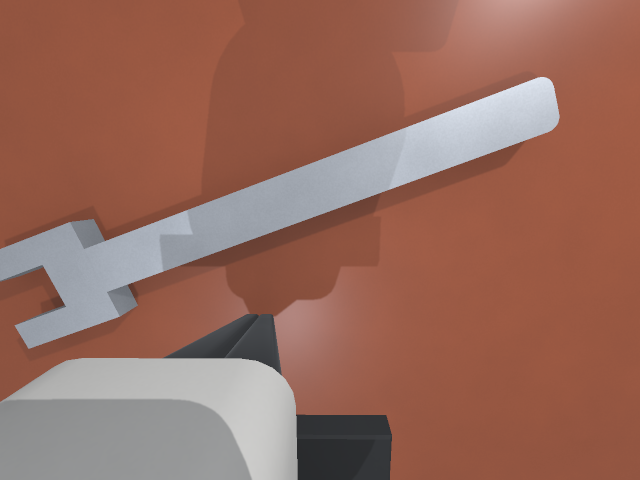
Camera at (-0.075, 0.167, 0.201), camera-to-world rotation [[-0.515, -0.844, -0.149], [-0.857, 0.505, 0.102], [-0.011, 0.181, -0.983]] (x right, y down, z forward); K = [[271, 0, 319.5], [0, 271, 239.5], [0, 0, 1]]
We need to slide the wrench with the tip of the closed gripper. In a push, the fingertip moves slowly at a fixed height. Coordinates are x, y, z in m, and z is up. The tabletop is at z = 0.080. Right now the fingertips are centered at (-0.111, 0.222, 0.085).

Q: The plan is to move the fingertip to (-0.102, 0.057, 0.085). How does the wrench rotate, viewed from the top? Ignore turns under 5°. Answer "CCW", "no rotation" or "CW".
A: no rotation
